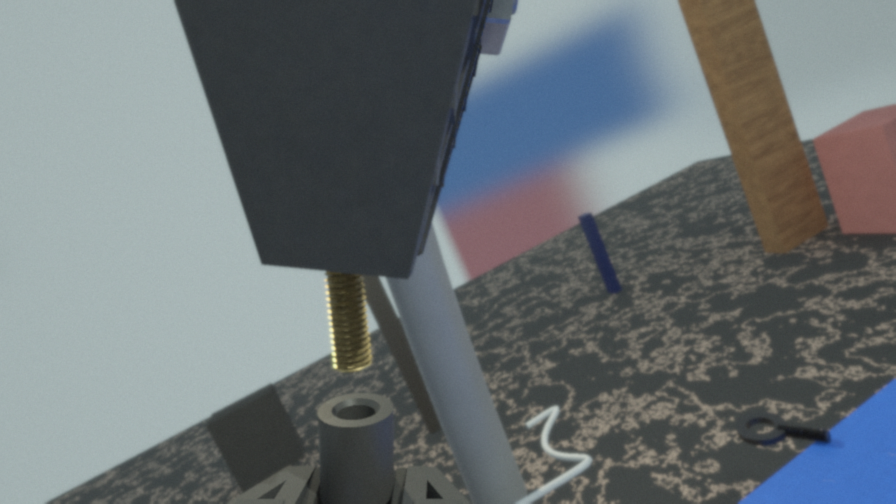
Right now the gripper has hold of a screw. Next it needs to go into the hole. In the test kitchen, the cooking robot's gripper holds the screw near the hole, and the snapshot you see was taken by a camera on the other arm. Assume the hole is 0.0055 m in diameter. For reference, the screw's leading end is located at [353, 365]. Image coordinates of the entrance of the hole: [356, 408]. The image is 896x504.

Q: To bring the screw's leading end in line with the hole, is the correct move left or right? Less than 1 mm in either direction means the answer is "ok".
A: ok

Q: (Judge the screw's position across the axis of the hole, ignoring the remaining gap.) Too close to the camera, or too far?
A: Too close.

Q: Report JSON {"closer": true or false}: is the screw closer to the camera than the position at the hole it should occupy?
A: {"closer": true}

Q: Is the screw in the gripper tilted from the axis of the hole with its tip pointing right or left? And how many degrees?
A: Right, 4°

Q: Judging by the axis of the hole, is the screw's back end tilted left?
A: Yes
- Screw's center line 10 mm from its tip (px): [345, 290]
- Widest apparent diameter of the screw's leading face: 38 px
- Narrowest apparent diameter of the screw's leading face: 13 px
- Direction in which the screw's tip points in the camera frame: [0.07, 0.99, 0.14]
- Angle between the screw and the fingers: 10°
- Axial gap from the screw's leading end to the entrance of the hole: 8.5 mm
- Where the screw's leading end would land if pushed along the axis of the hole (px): [354, 427]
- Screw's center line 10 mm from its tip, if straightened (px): [351, 290]
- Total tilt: 4°
